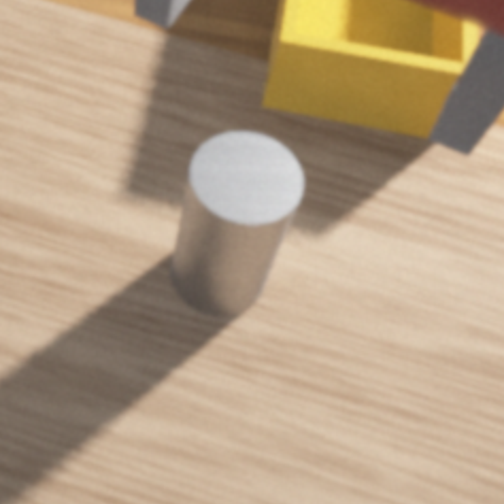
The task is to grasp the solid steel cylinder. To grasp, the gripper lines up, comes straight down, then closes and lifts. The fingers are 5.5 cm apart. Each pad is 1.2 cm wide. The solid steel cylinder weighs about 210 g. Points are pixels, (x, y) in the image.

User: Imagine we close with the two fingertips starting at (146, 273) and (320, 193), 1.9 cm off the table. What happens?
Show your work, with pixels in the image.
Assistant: Way in: clear.
The fingers overlap it by 2.9 cm from their tips.
Width at the pads: 2.6 cm
Once gripped, the pads press on it head-on.
Weight: about 210 g
Center of mass: (230, 229), 0.1 cm horizontally from the middle of where it's gripped
The pads can hold that.
Answer: It's held firmly, and lifts cleanly.
